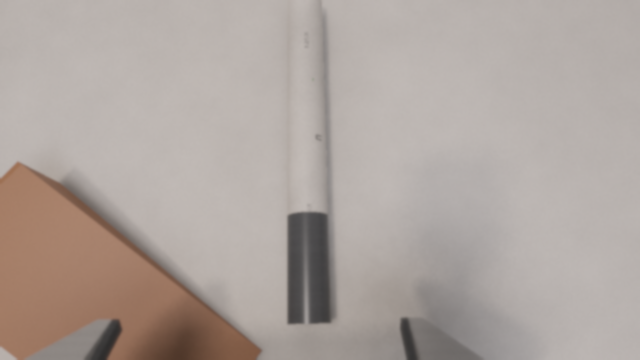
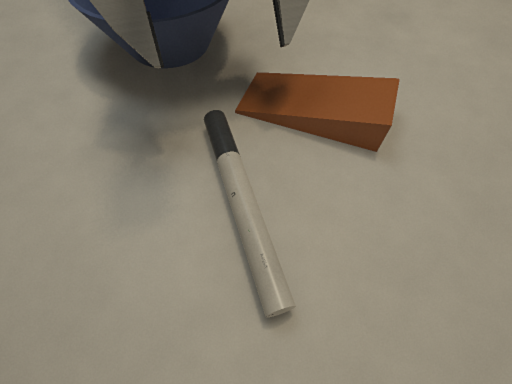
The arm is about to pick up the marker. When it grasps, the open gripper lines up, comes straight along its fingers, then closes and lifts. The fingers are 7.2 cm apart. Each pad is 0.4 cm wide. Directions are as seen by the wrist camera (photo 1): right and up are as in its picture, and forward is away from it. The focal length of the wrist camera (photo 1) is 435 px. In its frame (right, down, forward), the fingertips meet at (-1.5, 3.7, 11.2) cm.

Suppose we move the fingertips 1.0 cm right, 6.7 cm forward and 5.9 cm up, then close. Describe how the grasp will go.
It's held firmly, and lifts cleanly.

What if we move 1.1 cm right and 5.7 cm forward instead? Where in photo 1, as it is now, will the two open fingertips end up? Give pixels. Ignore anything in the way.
(215, 275) and (400, 274)

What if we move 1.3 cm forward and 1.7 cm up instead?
(142, 251) and (391, 249)

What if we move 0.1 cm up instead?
(121, 318) and (399, 316)

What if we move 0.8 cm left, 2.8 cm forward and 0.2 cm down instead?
(137, 301) and (360, 299)

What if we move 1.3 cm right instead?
(173, 323) and (452, 322)

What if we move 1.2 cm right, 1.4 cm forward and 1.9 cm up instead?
(184, 241) and (432, 240)

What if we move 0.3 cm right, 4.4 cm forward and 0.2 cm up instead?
(186, 279) and (386, 277)

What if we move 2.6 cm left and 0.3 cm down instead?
(22, 337) and (300, 335)
